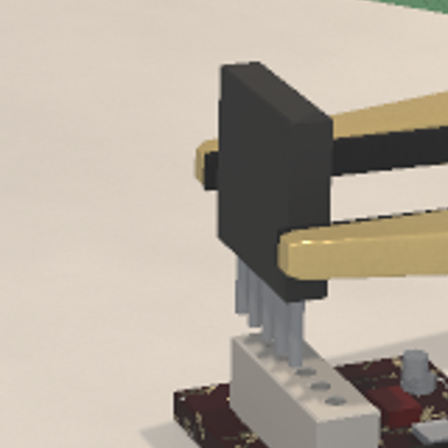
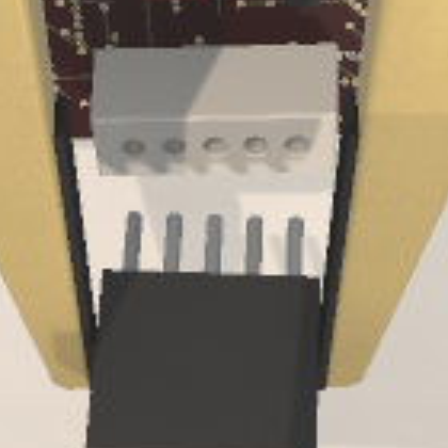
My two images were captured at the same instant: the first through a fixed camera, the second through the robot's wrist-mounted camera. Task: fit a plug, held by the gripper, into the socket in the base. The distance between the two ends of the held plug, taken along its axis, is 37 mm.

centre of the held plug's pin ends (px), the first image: [268, 338]
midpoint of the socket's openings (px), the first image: [304, 371]
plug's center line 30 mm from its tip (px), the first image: [273, 136]
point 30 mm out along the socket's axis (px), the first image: [313, 174]
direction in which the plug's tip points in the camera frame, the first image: [-0.02, 0.91, 0.41]
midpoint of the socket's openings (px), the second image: [214, 148]
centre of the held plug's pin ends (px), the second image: [215, 219]
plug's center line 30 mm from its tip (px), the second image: [203, 420]
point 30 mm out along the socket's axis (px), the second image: [210, 348]
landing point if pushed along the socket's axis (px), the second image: [215, 182]
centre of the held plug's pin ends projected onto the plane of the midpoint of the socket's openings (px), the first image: [266, 377]
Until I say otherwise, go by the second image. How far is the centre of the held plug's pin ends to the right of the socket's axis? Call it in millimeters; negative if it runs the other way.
+0.2
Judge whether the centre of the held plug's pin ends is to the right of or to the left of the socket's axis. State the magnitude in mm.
right, 0.2 mm
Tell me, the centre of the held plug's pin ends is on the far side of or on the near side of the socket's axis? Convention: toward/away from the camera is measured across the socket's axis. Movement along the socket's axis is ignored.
far side
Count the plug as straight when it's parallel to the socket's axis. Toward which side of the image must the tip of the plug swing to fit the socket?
Left
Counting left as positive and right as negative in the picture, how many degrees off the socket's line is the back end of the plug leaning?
2°
